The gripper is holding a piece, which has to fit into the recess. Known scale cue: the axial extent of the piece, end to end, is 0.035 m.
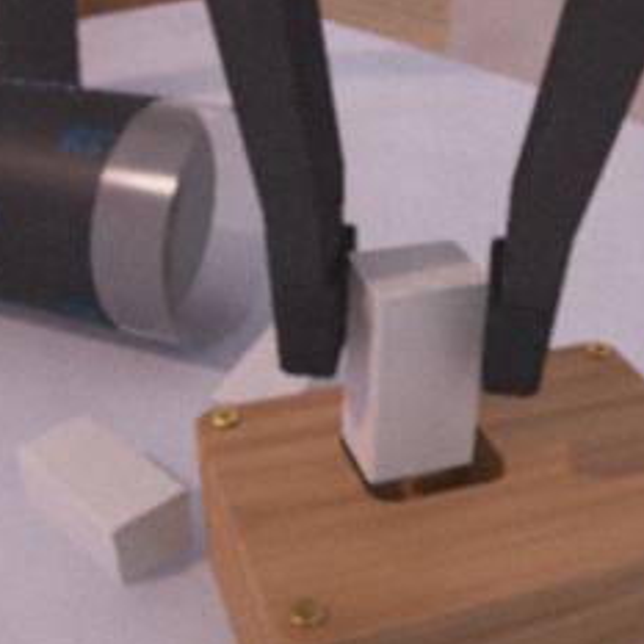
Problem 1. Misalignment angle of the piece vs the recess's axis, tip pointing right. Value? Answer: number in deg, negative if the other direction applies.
0
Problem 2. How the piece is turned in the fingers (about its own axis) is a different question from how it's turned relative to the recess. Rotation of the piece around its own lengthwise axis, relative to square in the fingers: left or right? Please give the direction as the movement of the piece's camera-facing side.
right
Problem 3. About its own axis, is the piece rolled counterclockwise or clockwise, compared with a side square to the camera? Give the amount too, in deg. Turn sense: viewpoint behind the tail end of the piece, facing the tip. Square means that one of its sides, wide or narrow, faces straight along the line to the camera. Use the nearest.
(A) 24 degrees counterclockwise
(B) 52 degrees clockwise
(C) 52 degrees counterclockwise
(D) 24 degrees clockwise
A
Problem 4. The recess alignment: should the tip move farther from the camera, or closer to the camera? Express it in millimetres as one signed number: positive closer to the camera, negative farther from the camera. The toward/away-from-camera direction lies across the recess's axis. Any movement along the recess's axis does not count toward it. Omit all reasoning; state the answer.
0.4
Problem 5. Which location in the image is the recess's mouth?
(423, 453)
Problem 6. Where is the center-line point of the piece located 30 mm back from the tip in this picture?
(415, 296)
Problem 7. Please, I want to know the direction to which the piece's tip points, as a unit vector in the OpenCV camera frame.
[-0.05, 0.83, 0.55]
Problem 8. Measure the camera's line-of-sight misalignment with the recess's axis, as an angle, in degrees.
52 degrees
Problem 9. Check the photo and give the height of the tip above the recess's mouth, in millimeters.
0.8 mm
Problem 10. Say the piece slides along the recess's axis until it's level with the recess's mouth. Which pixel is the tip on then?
(406, 451)
